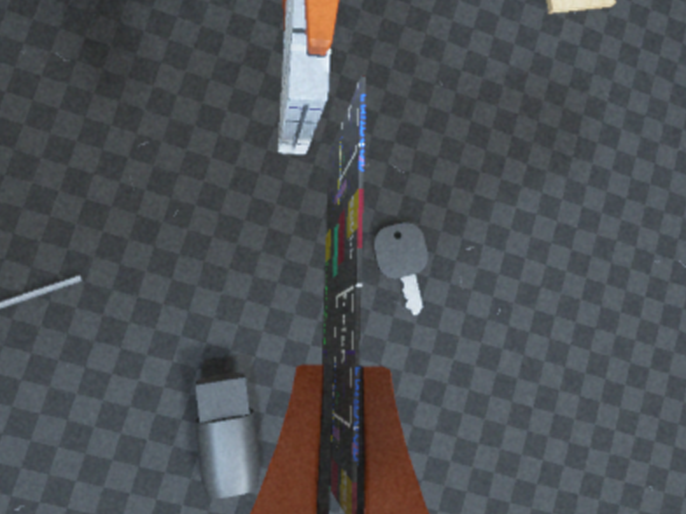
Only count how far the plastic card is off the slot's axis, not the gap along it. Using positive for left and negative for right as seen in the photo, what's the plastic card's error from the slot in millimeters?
-12.0 mm

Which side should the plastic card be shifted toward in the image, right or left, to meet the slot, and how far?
Left, 12.0 mm

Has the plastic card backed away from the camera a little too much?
No

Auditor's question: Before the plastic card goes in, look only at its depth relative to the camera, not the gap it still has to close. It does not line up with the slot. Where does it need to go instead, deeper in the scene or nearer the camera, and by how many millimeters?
Deeper in the scene, 23.4 mm

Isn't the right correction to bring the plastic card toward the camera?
No

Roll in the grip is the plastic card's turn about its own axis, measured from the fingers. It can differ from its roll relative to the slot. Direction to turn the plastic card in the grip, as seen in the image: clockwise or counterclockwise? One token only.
counterclockwise

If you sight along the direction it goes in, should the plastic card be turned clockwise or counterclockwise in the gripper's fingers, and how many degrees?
Counterclockwise, 8.0 degrees

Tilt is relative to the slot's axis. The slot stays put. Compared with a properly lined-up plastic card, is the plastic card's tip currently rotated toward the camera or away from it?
The tip is rotated 5.3° away from the camera.

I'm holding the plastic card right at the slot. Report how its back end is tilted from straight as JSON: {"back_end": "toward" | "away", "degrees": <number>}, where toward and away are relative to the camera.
{"back_end": "toward", "degrees": 5.3}

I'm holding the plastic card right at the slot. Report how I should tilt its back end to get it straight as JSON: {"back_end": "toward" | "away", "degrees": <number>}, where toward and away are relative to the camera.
{"back_end": "away", "degrees": 5.3}
